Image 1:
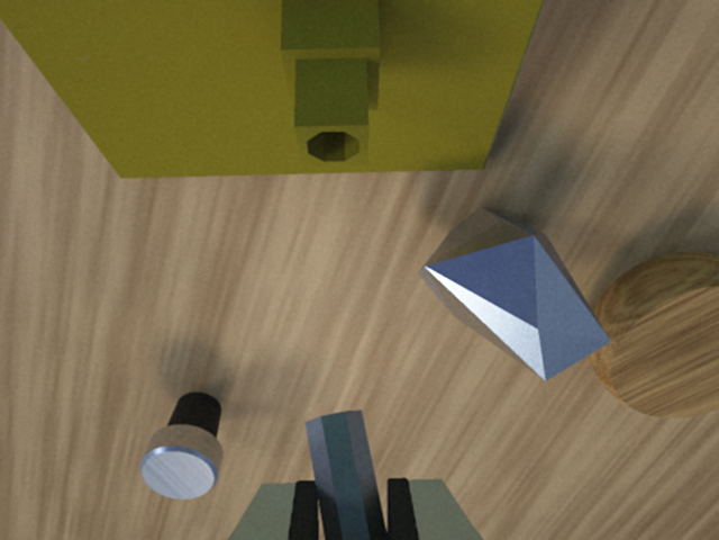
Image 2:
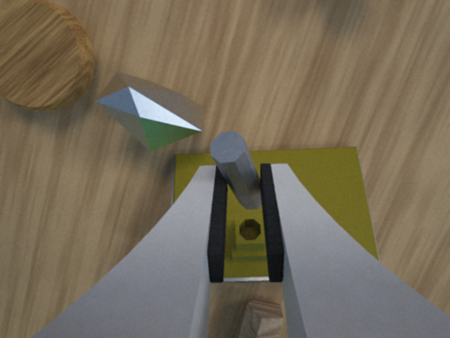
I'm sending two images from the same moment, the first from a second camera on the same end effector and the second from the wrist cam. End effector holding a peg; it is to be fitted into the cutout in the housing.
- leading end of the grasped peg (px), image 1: (333, 417)
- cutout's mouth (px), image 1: (333, 147)
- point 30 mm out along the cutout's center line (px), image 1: (335, 341)
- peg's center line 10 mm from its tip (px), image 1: (350, 504)
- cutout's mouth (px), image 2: (249, 229)
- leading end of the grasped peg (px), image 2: (251, 197)
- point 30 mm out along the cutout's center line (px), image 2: (250, 201)
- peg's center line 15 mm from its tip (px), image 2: (240, 174)
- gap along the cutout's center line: 40 mm
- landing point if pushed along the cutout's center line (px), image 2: (250, 236)
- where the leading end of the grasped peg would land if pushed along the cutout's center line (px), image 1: (331, 137)
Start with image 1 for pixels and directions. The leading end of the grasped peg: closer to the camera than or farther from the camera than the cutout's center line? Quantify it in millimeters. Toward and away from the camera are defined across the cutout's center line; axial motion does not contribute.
2 mm closer
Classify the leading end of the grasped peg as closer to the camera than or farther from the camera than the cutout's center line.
closer
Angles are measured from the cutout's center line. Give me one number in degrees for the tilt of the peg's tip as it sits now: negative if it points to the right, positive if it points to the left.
+10°
